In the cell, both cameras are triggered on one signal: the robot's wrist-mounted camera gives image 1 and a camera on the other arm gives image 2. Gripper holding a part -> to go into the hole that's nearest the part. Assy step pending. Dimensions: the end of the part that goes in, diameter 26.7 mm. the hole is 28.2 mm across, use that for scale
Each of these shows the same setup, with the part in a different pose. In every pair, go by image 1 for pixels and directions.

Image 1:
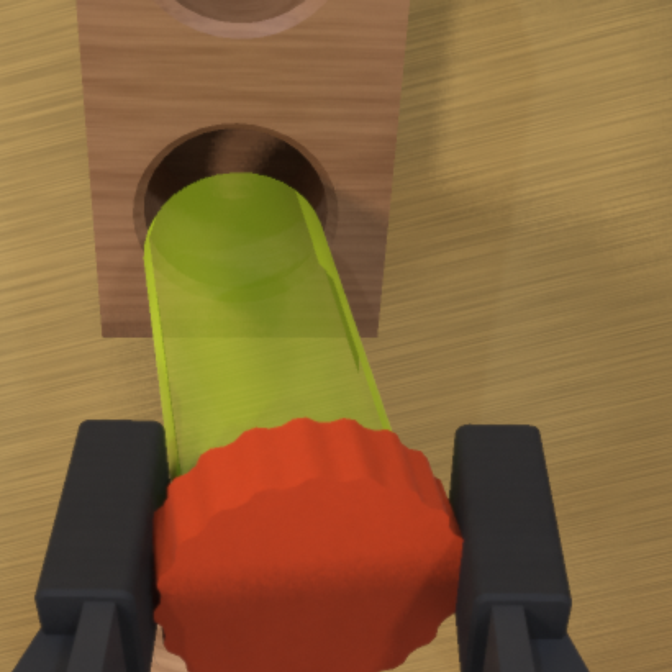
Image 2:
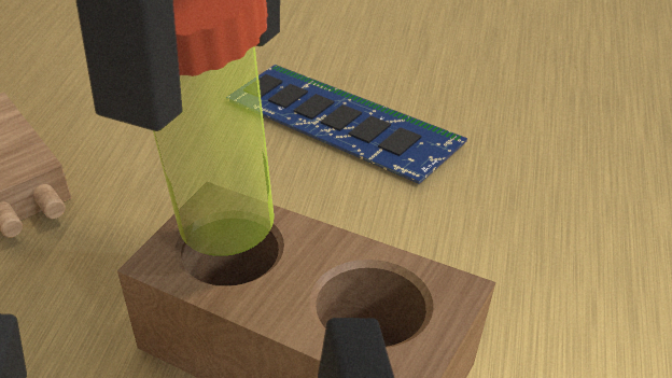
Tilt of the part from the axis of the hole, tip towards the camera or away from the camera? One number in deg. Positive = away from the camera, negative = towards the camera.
0.3
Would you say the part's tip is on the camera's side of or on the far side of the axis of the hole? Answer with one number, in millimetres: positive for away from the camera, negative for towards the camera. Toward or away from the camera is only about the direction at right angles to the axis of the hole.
0.4
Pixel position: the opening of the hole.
x=236, y=217

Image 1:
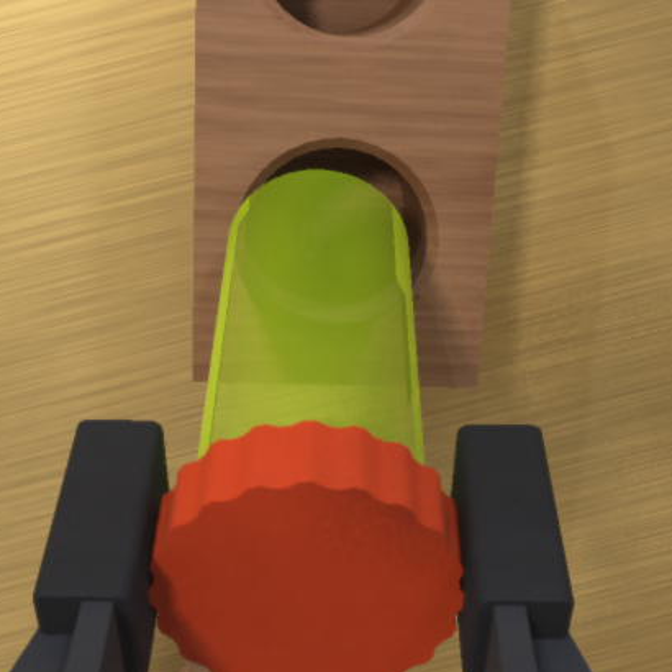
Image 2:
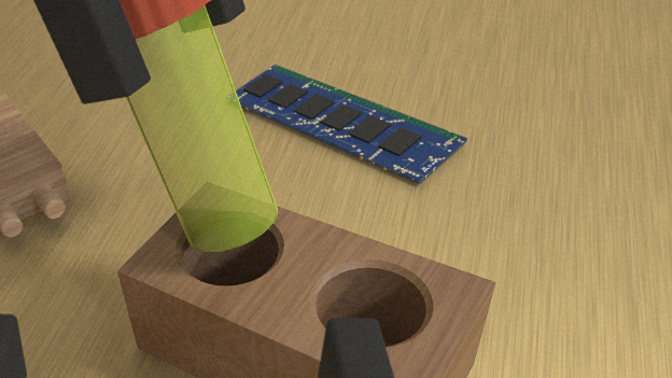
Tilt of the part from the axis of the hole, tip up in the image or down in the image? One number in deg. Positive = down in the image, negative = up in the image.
-20.8
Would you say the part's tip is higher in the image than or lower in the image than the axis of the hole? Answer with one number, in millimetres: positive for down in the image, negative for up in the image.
-0.3
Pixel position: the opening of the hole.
x=337, y=242

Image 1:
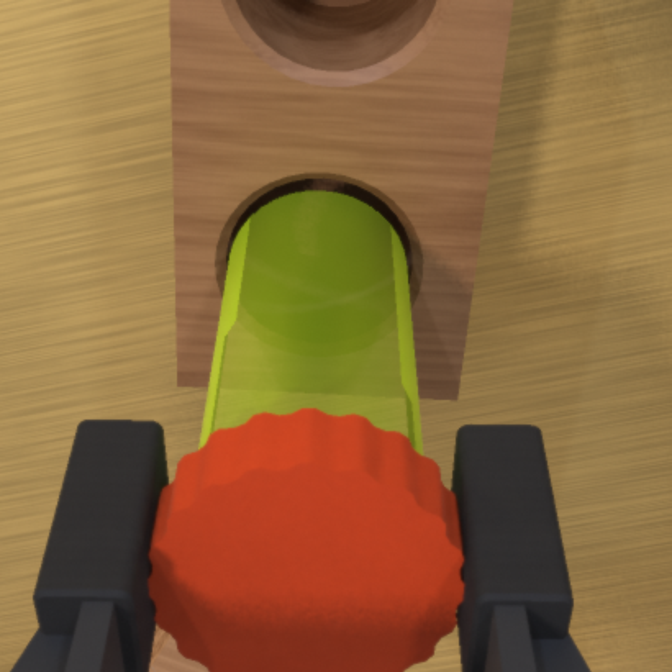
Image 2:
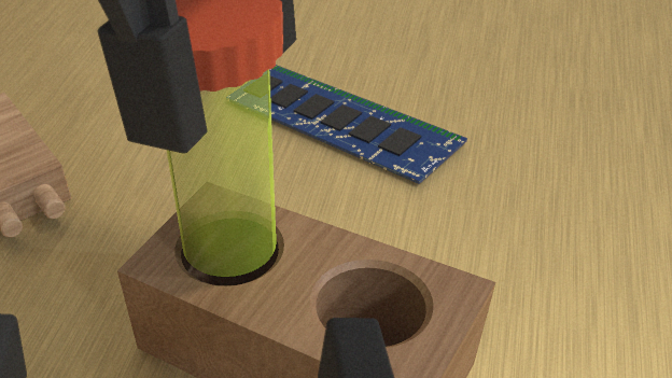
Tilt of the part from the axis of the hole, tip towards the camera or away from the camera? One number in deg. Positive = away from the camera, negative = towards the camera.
0.0
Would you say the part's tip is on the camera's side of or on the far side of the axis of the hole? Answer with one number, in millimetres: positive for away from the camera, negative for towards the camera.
-0.1
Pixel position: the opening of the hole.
x=319, y=269
